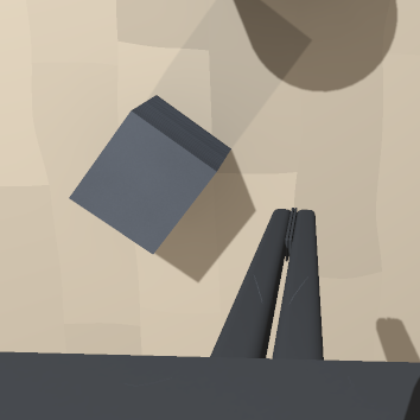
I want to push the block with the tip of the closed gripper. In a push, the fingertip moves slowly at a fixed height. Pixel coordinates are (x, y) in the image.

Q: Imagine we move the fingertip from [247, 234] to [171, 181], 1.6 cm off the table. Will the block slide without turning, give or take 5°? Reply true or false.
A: true
